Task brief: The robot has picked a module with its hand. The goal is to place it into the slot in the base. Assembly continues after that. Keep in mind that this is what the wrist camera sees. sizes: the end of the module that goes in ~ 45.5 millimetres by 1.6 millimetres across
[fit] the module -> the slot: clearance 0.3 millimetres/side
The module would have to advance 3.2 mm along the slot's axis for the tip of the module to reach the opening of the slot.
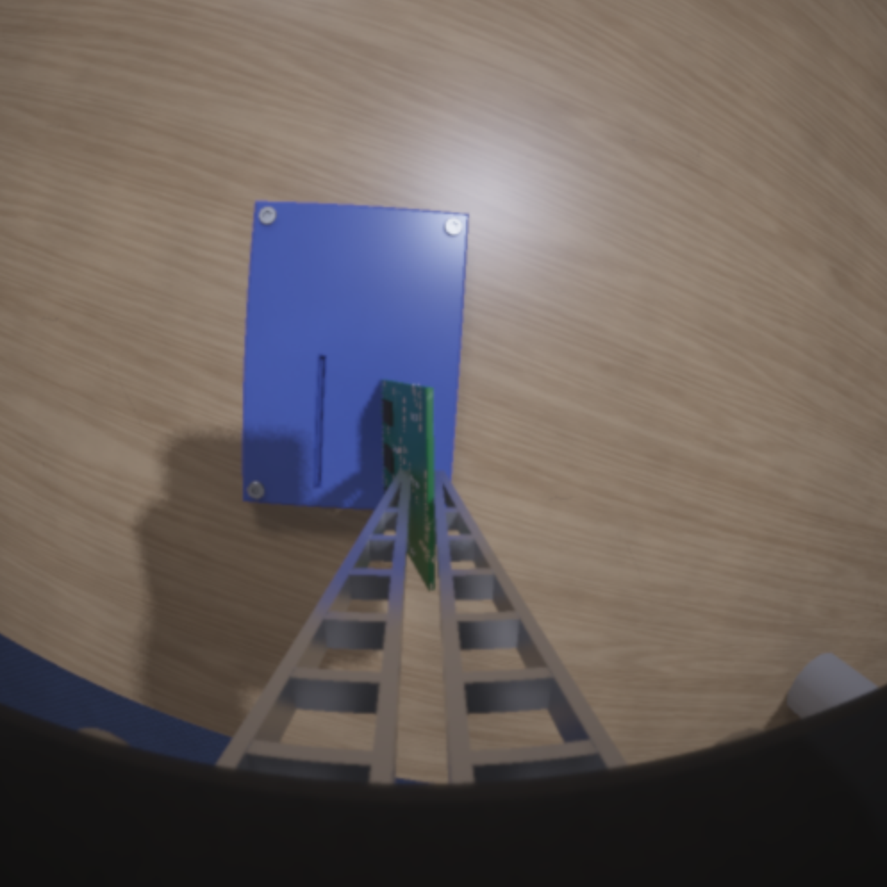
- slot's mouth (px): (319, 424)
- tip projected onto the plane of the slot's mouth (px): (384, 444)
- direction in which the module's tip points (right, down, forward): [-0.21, 0.00, 0.98]
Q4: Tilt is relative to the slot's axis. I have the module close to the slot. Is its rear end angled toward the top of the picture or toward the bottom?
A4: Top
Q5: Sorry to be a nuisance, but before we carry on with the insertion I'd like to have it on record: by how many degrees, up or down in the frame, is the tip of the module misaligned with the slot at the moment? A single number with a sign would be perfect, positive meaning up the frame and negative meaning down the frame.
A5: -4°
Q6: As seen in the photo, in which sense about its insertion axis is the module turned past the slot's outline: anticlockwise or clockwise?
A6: anticlockwise
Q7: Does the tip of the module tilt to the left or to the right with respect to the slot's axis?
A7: left
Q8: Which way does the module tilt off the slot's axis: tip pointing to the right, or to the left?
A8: left
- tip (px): (384, 446)
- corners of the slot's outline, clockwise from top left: (318, 356), (325, 356), (320, 488), (314, 488)
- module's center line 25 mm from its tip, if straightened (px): (386, 466)
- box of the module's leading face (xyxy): [380, 380, 388, 511]
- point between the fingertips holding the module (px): (421, 478)
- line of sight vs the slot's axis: 12°
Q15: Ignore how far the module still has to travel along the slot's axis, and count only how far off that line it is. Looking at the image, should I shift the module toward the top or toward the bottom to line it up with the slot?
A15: Shift it toward the top of the image.
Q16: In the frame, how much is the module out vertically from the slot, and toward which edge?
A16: 7.4 mm, toward the bottom edge
